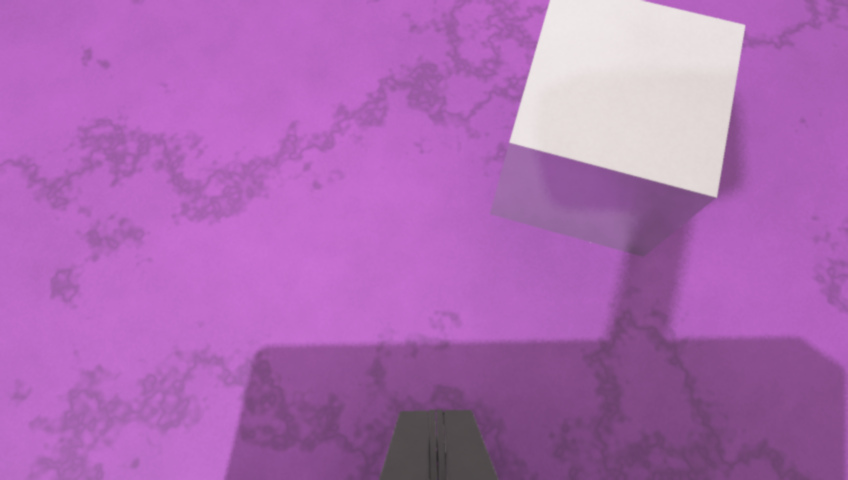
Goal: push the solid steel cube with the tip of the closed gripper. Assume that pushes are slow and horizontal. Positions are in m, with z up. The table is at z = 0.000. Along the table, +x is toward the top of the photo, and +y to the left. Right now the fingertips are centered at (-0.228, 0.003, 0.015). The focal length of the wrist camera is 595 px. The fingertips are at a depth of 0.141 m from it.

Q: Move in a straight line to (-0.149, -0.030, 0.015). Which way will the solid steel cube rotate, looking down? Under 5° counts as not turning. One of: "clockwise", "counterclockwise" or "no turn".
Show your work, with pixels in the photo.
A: The push goes from (436, 427) to (550, 126).
In the photo, it goes mostly up.
The center of mass is at (603, 129). Projected to the push's height, it's at (595, 143).
The push's line passes left of the center of mass.
Pushing up, left of the center of mass, turns it clockwise.
Answer: clockwise
